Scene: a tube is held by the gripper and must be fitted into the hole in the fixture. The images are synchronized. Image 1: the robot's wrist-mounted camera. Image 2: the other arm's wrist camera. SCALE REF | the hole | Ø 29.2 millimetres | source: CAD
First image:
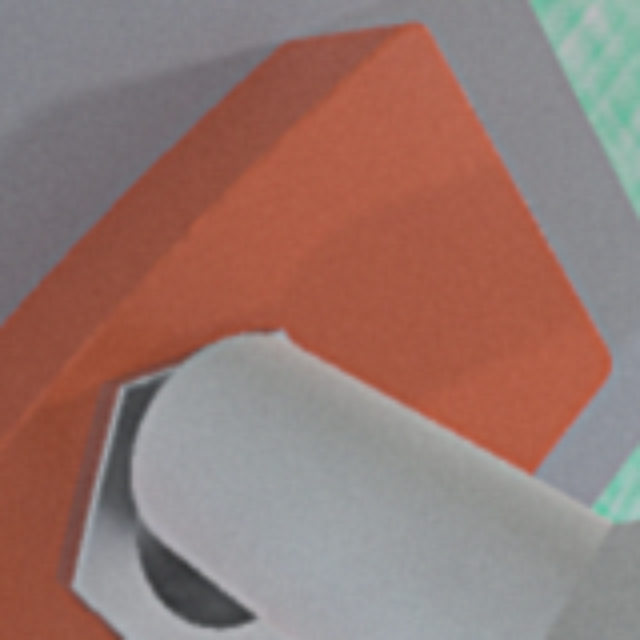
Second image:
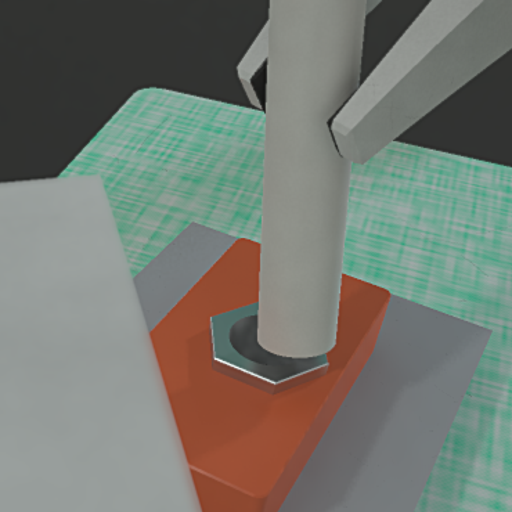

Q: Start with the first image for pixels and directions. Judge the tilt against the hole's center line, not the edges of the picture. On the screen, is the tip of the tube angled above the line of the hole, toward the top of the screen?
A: Yes

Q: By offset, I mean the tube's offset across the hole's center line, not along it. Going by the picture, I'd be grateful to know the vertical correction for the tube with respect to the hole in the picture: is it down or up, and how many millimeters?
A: Down, 8 mm

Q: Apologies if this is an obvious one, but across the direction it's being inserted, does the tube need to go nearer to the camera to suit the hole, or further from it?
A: further

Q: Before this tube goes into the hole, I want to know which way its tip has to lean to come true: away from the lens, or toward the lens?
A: Away from the lens

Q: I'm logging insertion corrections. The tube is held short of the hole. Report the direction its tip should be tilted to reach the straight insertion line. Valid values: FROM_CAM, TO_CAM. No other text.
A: FROM_CAM
